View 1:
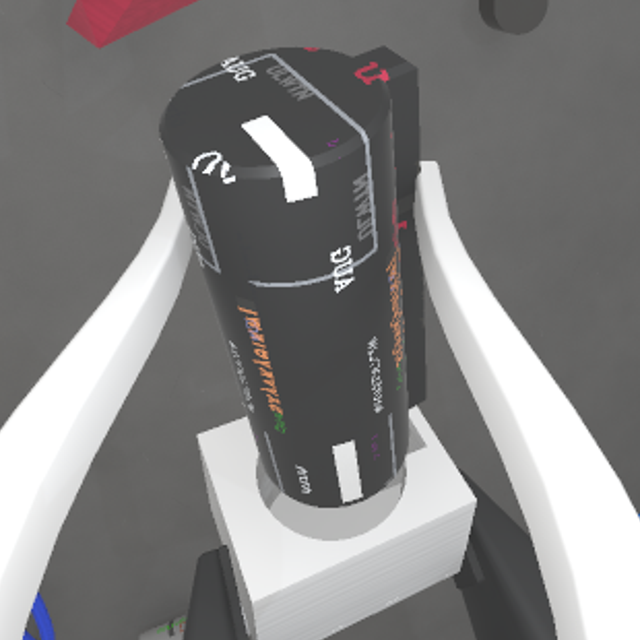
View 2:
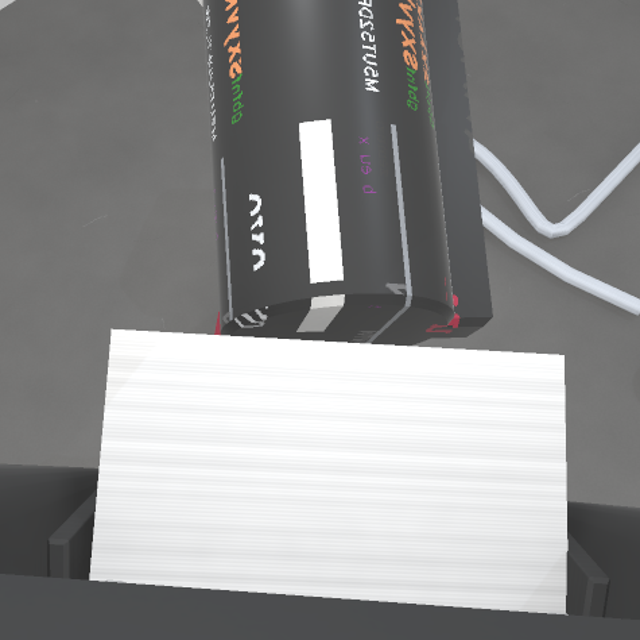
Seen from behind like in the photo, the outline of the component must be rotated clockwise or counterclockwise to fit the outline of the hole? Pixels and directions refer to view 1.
clockwise

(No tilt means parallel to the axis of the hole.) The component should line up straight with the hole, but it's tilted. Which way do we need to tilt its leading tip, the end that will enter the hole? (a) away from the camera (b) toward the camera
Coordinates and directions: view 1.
b

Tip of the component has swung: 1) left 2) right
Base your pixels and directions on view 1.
2

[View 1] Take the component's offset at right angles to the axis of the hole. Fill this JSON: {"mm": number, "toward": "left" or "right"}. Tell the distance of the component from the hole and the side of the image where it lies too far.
{"mm": 1, "toward": "right"}

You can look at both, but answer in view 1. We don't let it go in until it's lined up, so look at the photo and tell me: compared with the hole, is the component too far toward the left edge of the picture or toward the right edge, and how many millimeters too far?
Toward the right edge, 1 mm

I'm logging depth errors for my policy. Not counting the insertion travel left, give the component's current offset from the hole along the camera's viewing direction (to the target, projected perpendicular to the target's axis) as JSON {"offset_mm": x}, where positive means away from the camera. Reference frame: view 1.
{"offset_mm": 3}
